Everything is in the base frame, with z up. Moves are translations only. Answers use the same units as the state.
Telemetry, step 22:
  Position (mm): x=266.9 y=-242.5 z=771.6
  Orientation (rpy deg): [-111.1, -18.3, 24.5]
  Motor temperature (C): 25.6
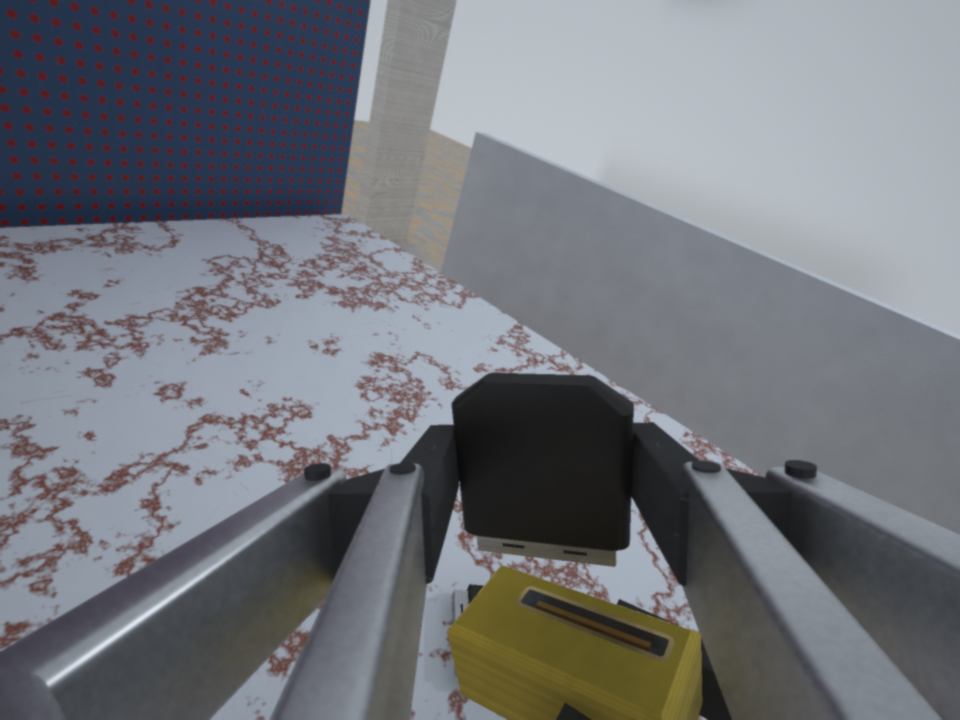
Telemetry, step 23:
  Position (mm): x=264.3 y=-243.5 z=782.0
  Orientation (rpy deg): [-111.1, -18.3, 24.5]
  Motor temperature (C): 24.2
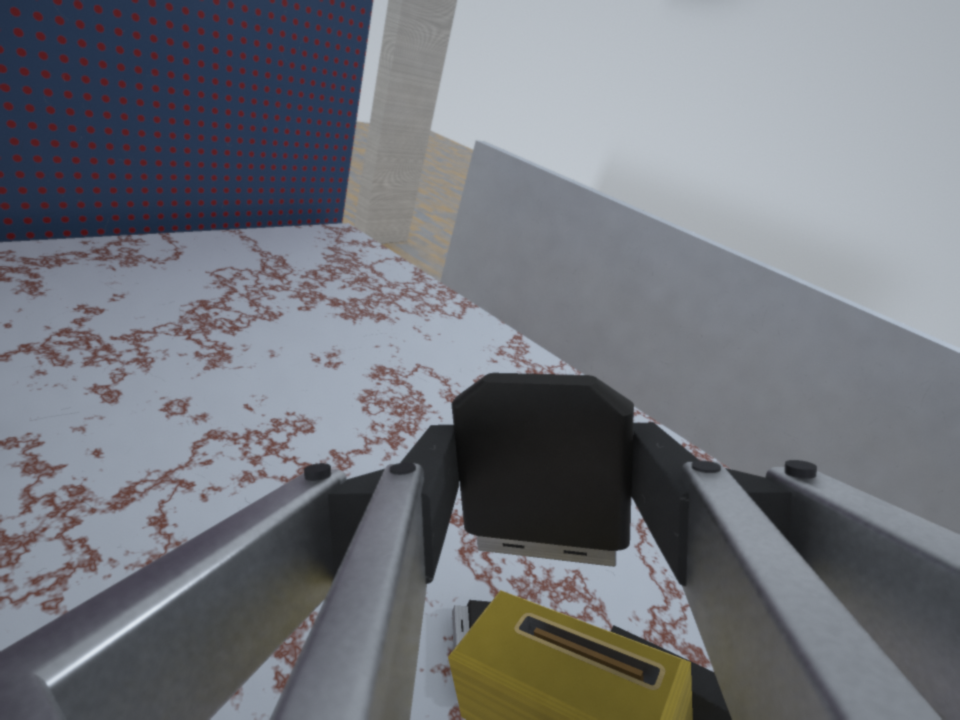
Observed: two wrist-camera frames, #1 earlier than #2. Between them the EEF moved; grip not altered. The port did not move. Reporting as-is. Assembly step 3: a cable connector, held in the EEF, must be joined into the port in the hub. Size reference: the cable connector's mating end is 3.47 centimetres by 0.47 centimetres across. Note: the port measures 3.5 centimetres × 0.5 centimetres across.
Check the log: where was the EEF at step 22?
x=266.9 y=-242.5 z=771.6
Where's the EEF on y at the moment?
-243.5
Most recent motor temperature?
24.2 C
